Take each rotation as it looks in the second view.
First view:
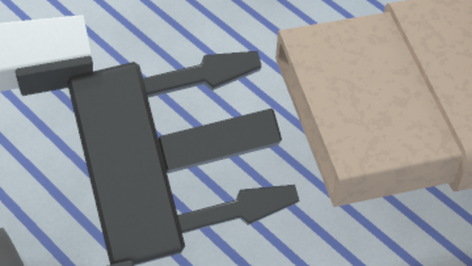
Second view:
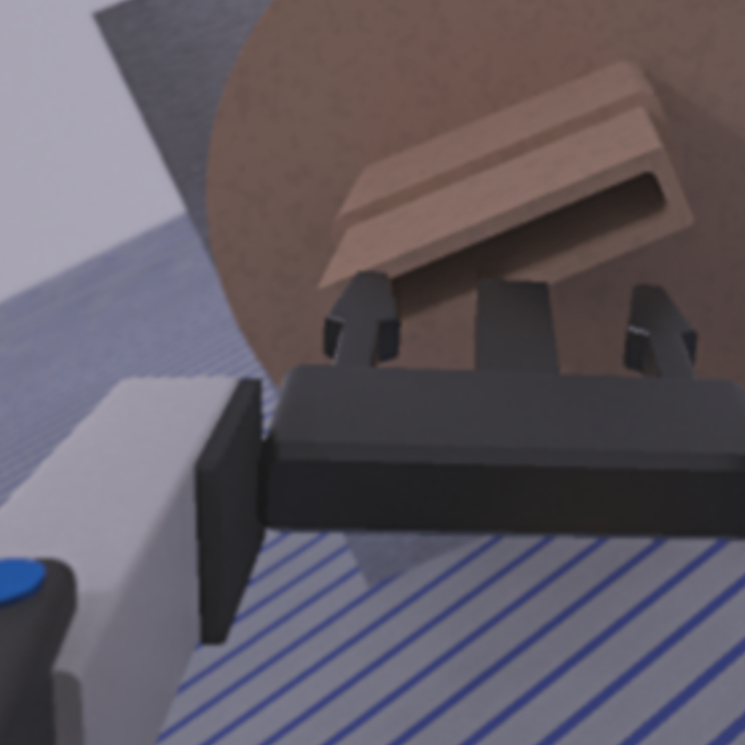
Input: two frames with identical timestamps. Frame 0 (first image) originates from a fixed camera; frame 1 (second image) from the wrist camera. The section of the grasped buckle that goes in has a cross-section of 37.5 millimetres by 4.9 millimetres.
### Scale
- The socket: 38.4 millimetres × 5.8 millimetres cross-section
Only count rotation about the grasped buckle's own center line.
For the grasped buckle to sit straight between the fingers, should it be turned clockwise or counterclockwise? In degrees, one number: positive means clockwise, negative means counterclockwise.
-5
